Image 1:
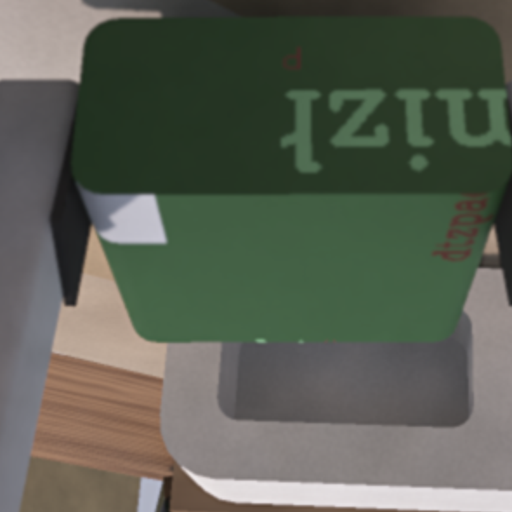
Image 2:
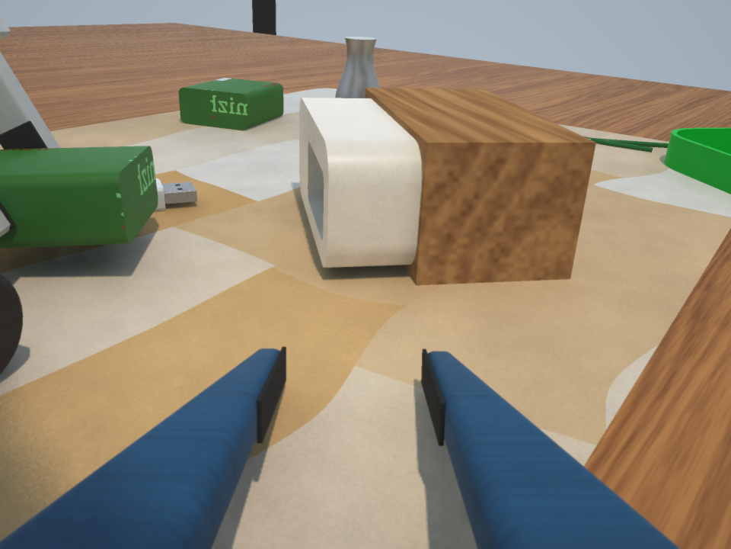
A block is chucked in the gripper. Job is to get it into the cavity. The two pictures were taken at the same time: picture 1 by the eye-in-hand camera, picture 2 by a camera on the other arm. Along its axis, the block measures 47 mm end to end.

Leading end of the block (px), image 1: (294, 268)
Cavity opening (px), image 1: (345, 362)
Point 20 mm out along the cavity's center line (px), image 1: (338, 330)
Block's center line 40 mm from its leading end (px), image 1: (292, 133)
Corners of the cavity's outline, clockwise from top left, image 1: (224, 300), (472, 305), (473, 428), (215, 419)
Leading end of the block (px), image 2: (140, 191)
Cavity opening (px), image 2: (314, 187)
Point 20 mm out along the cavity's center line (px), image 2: (252, 188)
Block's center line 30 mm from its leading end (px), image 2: (38, 194)
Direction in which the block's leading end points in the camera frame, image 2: [1.00, -0.04, 0.09]
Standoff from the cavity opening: 53.5 mm
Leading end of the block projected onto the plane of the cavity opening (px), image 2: (316, 188)
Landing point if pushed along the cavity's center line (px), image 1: (322, 366)
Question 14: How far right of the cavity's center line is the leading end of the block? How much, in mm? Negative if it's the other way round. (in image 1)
-3.9
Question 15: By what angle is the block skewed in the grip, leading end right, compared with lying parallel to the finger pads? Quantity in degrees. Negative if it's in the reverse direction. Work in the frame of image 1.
0
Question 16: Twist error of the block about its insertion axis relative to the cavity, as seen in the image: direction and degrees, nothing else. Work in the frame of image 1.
counterclockwise 3°
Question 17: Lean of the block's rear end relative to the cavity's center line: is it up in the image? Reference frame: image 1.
Yes
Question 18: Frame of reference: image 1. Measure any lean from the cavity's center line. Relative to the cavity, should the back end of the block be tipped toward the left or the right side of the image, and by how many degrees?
Toward the left side, 5 degrees
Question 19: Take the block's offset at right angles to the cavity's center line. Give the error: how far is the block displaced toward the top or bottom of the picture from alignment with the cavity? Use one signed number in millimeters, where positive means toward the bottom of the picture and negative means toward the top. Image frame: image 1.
+0.7 mm
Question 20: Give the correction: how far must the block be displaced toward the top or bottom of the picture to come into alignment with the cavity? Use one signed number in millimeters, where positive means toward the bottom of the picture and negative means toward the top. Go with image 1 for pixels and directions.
-0.7 mm
